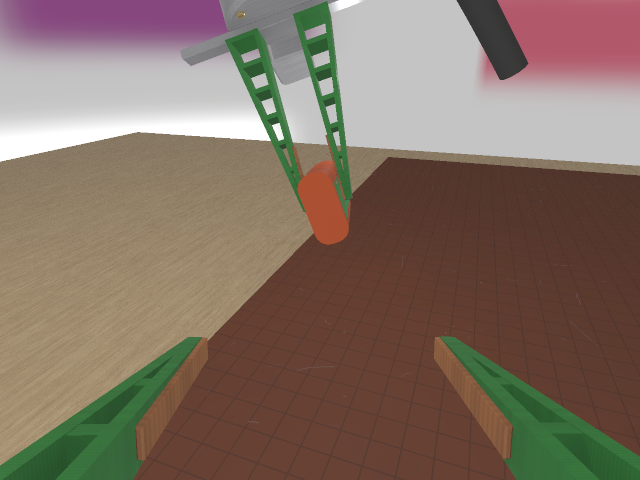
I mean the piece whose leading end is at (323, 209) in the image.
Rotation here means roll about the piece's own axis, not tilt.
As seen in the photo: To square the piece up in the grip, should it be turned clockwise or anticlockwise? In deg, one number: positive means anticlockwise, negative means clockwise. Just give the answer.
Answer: -3
